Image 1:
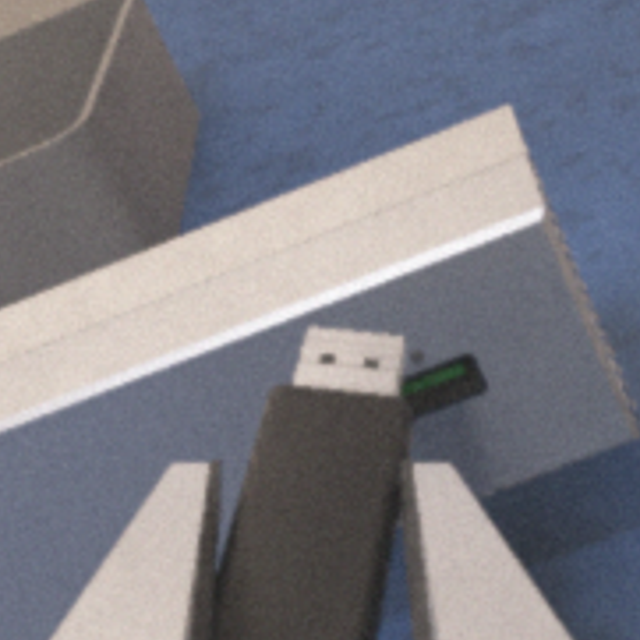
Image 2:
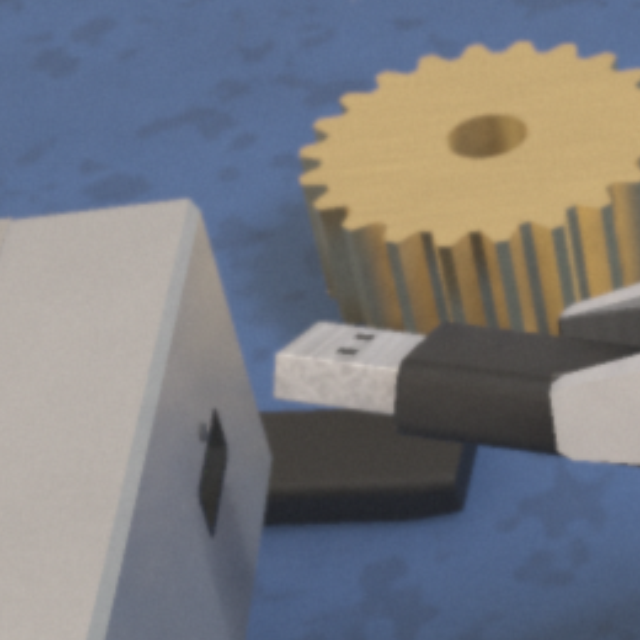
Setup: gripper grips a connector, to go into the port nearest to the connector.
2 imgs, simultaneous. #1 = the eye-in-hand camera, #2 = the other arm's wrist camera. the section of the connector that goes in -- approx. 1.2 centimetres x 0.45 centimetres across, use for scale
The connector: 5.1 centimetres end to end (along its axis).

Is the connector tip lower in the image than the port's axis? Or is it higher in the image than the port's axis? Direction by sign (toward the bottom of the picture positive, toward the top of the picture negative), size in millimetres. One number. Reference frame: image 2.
-9.9
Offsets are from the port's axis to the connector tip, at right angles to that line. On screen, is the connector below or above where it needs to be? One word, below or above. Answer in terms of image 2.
above
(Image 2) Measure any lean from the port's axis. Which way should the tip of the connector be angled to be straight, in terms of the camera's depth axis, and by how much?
Toward the camera, 6.6°
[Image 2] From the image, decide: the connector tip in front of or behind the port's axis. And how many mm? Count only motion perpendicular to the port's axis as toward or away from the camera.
13.6 mm in front
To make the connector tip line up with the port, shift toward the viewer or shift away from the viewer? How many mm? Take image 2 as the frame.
13.6 mm away
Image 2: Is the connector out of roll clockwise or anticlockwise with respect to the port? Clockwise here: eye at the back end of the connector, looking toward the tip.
Clockwise
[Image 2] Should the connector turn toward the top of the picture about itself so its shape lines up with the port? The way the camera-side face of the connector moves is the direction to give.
No
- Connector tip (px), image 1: [356, 344]
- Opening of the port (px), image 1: [432, 389]
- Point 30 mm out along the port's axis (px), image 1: [451, 521]
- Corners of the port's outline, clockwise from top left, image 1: [381, 390], [469, 357], [483, 388], [396, 421]
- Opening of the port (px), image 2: [213, 471]
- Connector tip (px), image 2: [295, 359]
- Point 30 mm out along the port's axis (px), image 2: [508, 432]
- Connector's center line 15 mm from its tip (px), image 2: [449, 379]
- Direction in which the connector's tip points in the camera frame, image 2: [-0.99, -0.12, 0.06]
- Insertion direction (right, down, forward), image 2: [-0.99, 0.12, -0.07]
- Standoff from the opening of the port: 12.0 mm
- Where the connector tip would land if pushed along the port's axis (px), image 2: [168, 375]
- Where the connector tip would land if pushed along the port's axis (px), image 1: [354, 300]
